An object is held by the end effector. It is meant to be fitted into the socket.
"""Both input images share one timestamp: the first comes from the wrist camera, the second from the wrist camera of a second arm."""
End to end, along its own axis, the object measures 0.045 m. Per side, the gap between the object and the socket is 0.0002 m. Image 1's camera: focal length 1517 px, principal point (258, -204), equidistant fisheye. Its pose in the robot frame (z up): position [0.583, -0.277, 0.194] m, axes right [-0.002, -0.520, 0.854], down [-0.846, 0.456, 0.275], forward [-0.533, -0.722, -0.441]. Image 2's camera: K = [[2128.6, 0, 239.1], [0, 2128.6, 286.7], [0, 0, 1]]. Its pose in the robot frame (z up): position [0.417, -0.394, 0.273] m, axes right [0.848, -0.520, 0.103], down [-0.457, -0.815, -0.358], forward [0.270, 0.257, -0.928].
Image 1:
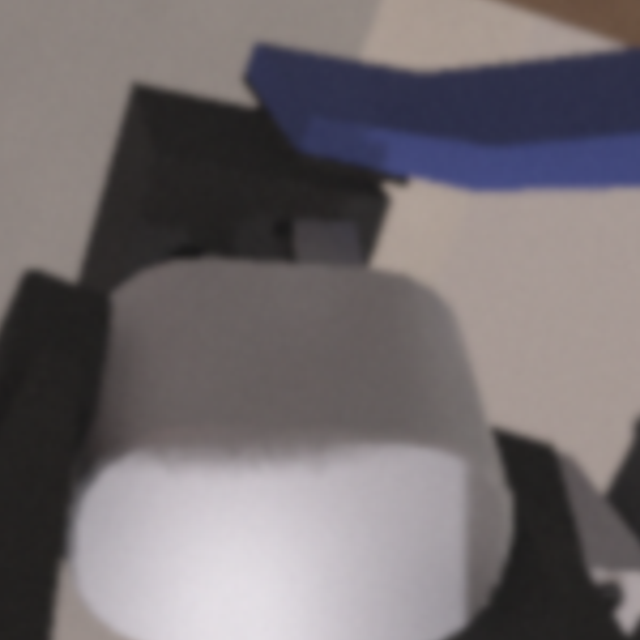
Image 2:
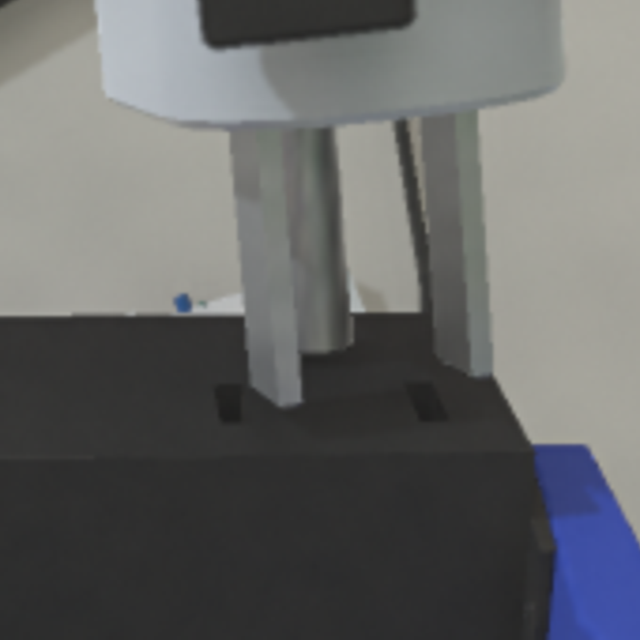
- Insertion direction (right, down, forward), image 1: [-0.19, -0.18, 0.97]
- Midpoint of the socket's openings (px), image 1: (240, 276)
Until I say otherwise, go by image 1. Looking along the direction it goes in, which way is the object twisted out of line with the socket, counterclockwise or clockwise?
It's twisted 11° counterclockwise out of line.
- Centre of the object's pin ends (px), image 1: (268, 274)
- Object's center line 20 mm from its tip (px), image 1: (277, 383)
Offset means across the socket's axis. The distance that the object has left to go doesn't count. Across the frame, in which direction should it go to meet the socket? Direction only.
left
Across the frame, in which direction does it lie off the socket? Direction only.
right
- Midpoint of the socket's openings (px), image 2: (319, 374)
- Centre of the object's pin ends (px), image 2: (346, 368)
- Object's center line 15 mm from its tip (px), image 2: (328, 143)
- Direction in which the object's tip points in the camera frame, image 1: [-0.03, -0.23, 0.97]
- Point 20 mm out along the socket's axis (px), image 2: (329, 82)
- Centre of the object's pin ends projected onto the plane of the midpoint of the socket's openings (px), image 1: (266, 268)
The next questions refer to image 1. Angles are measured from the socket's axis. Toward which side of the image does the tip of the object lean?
Right
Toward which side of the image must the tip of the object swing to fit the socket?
Left
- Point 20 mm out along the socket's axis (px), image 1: (278, 373)
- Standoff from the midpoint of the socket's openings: 1 mm
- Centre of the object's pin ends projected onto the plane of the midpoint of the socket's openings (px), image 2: (345, 387)
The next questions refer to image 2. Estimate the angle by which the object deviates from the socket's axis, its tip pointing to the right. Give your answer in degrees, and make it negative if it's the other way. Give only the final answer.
6
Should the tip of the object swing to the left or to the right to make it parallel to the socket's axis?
Left
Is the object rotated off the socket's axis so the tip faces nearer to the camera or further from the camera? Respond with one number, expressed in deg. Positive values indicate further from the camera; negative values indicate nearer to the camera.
-7
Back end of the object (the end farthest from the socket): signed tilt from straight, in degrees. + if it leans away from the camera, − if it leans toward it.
7°
